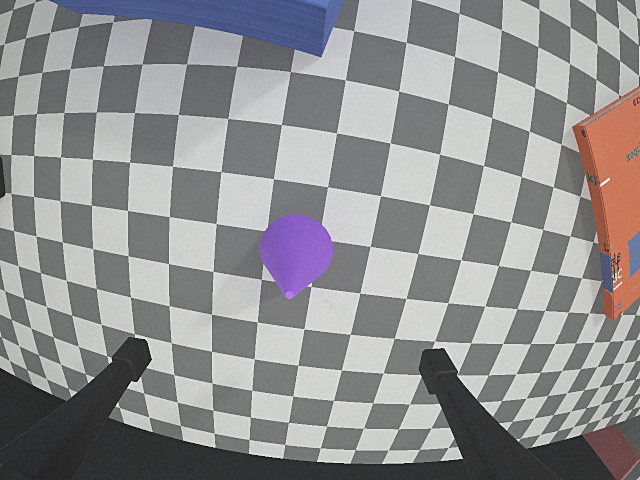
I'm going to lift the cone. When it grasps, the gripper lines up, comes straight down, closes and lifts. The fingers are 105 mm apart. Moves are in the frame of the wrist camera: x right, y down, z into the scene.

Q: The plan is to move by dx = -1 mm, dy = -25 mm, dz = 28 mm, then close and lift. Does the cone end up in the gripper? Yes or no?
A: Yes

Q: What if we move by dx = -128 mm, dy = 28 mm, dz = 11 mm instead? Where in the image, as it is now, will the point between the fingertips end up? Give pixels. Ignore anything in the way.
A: (54, 374)

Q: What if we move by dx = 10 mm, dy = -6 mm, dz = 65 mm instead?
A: (311, 309)

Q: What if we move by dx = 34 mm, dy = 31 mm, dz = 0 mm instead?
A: (368, 431)

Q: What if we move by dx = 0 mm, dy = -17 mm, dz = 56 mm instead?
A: (292, 292)

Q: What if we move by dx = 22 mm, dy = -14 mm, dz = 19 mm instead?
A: (338, 314)

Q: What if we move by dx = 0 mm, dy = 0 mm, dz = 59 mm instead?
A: (293, 322)

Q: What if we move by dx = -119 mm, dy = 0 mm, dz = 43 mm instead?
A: (92, 316)

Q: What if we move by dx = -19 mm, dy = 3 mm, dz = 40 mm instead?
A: (252, 336)
